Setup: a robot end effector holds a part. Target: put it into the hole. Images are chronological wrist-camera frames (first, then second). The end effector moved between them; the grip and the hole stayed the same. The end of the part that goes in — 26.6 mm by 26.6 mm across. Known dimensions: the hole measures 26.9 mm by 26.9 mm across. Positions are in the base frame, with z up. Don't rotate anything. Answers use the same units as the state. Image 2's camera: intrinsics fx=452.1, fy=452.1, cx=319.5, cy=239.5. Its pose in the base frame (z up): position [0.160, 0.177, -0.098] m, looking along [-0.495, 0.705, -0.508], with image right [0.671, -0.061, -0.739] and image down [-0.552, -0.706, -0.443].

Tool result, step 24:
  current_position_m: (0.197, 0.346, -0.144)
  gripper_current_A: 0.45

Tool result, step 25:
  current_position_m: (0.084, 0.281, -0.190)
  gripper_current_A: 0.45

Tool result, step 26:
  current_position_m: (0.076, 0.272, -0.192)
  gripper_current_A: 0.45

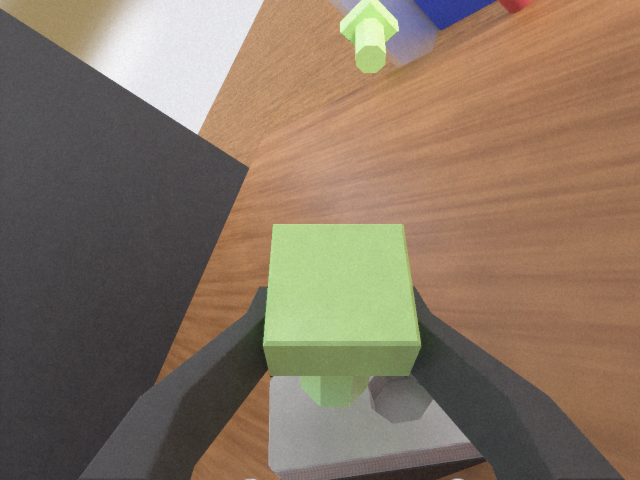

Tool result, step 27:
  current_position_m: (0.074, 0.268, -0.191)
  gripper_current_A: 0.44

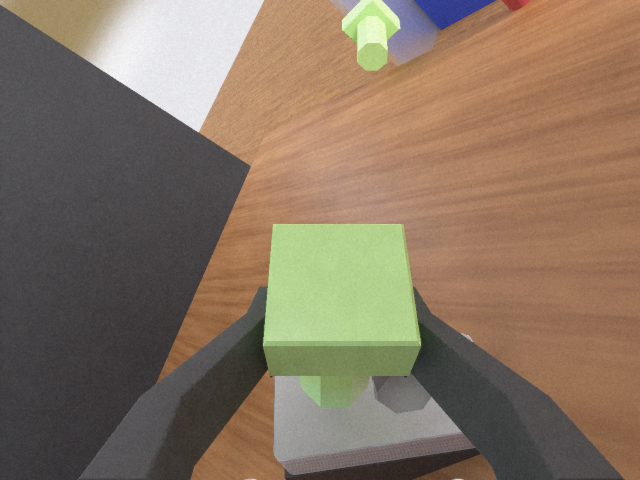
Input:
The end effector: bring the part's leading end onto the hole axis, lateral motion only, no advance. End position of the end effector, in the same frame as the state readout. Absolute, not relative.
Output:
(0.096, 0.271, -0.206)
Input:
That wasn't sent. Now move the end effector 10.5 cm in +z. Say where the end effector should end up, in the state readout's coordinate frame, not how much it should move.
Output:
(0.074, 0.268, -0.086)
